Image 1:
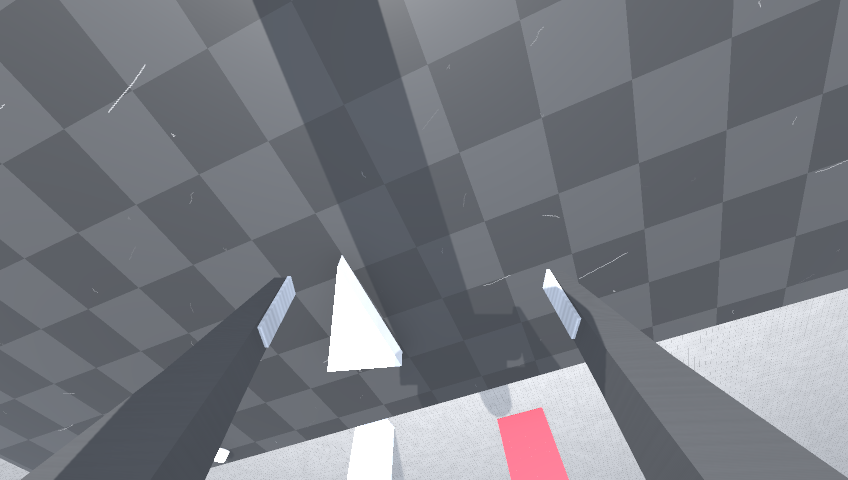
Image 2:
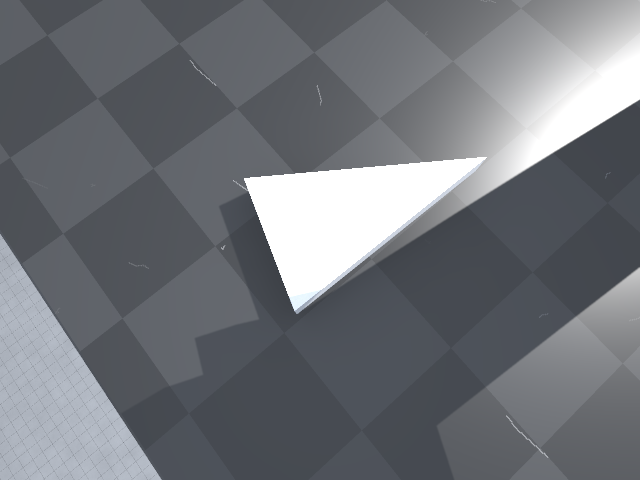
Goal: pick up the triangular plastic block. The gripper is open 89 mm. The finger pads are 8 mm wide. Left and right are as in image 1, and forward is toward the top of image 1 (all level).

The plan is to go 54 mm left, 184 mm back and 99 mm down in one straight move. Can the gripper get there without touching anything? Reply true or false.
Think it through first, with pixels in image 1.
Path of the gripper's tip: (419, 281) to (360, 380)
Height above the table: 132 mm to 33 mm
Nothing is in the way.
Answer: true
